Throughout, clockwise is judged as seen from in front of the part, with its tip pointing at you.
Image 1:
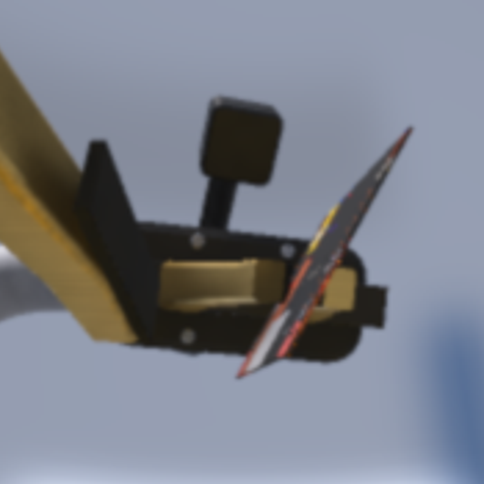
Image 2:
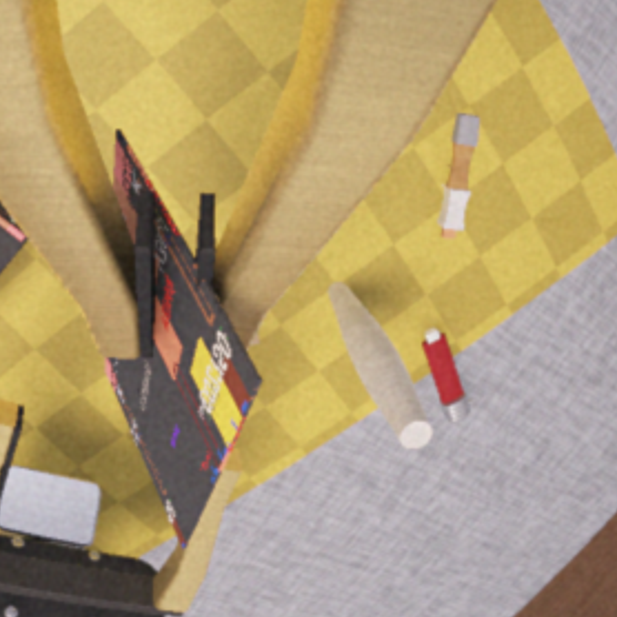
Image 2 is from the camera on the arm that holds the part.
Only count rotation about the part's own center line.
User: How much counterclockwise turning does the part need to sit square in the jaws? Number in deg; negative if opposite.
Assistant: +25
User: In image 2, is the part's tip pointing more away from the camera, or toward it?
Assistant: Away
